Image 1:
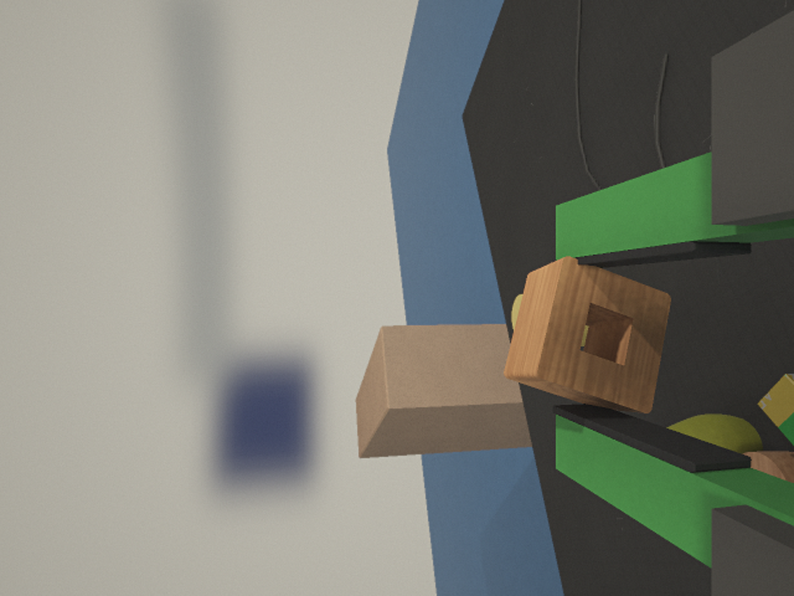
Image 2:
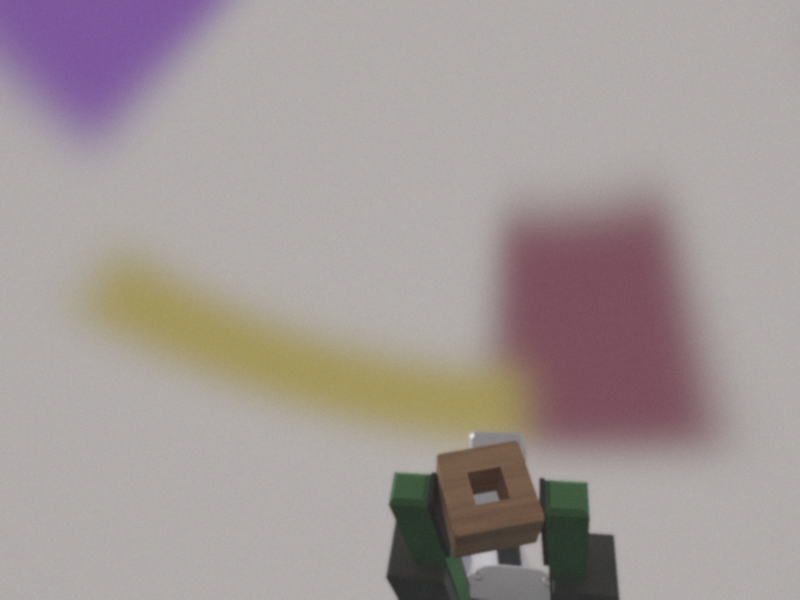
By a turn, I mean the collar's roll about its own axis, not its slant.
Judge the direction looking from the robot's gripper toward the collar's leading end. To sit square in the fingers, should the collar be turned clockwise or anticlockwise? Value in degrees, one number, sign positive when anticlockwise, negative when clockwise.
19
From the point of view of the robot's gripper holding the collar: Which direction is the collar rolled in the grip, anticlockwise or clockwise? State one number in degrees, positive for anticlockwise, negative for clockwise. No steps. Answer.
-19
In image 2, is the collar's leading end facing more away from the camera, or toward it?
Toward
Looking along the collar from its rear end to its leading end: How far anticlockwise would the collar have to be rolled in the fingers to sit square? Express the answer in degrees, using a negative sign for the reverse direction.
19
